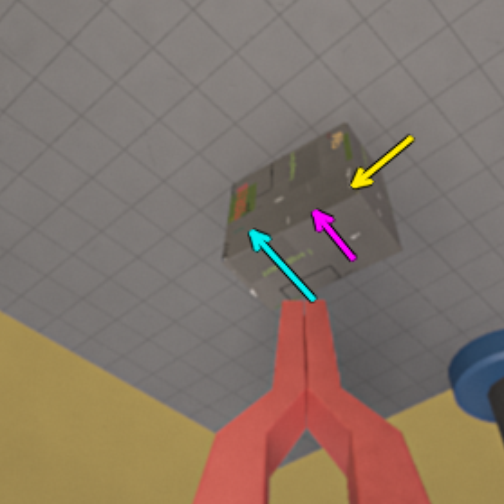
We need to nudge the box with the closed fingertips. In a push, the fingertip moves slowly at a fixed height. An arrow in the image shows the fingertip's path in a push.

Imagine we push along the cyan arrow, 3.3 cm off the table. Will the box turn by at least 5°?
Yes.
